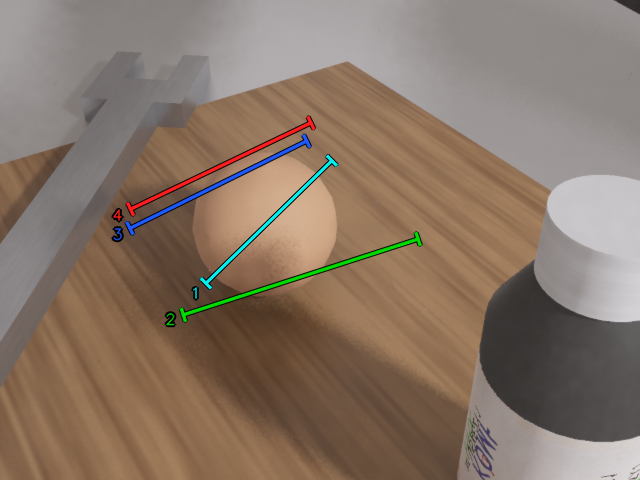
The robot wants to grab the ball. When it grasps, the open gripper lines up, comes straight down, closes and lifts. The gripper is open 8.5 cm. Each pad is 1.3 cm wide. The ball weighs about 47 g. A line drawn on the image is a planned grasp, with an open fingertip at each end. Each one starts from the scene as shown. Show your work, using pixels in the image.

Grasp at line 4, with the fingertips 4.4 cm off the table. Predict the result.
Open fingertips: (130, 209) and (310, 122)
Way in: clear.
The fingers overlap it by 0.5 cm from their tips.
They meet a corner or a slope.
That's too steep for friction to hold.
Answer: It slips out as the fingers close.

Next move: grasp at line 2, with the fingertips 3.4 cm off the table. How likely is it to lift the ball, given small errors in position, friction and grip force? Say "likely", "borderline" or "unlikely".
Open fingertips: (183, 314) and (418, 239)
Way in: clear.
Between the pads: nothing. They close 0.9 cm to the side of it.
Answer: unlikely
